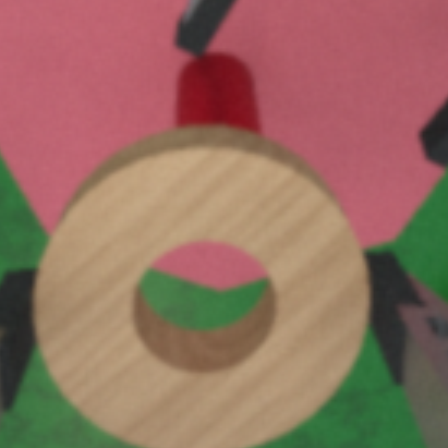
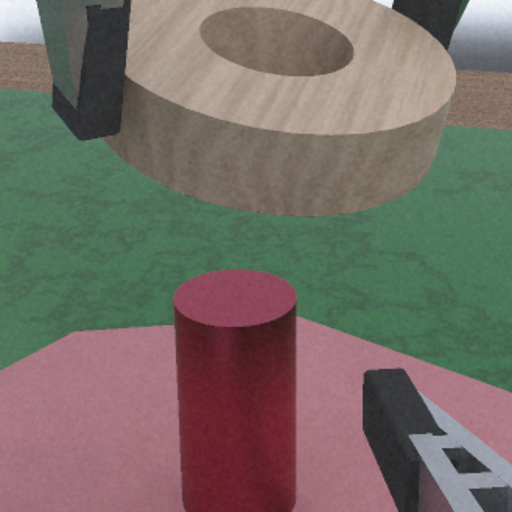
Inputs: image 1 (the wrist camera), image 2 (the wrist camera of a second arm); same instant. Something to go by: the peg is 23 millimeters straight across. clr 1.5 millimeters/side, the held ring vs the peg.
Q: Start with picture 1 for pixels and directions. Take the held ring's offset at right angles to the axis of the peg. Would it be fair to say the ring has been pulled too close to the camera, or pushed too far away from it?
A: pulled
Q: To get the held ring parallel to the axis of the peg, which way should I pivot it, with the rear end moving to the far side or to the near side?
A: Far side
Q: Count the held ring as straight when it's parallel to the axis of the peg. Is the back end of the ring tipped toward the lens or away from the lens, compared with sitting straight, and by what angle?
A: Toward the lens, 16°
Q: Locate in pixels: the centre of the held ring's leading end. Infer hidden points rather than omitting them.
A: [204, 271]
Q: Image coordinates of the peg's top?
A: [221, 176]
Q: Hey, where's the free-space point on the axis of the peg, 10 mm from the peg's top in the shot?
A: [223, 202]
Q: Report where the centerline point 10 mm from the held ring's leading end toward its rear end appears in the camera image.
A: [204, 296]
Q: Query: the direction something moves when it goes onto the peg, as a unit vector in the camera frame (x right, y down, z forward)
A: [-0.09, -0.46, 0.88]
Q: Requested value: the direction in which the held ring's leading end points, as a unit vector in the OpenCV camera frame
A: [-0.09, -0.19, 0.98]
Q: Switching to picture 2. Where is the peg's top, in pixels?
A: [235, 296]
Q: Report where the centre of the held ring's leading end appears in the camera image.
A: [263, 113]
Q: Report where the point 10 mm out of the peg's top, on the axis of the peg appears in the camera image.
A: [234, 247]
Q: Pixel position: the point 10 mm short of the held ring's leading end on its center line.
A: [272, 63]
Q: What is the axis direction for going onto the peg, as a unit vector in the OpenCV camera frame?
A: [0.02, 0.95, 0.30]
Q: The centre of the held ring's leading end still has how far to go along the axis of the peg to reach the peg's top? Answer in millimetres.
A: 35.3 mm
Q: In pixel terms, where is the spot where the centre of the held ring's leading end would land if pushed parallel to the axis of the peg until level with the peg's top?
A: [265, 295]
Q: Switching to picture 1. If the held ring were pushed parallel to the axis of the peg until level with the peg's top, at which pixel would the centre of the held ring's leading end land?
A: [201, 166]
